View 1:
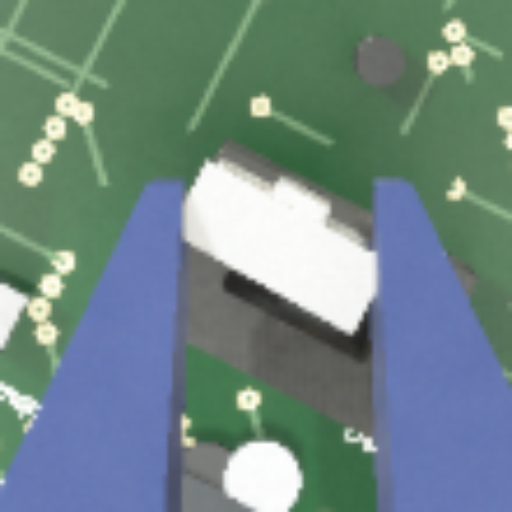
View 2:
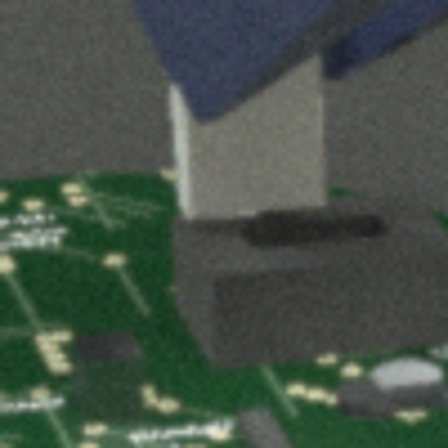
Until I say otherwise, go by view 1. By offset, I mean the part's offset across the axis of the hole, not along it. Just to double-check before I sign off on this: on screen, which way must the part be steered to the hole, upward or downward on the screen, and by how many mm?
Downward, 5.8 mm

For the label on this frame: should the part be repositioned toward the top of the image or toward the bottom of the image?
Bottom

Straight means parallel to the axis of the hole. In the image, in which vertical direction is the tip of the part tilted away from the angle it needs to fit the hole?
Down

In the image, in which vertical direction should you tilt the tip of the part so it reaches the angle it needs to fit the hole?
Up

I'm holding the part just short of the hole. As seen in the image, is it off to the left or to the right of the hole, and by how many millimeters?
To the left, 2.3 mm

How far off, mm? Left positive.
2.3 mm

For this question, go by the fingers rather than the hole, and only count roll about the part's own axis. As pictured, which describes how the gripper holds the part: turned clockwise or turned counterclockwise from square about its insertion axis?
It's held turned clockwise from square.
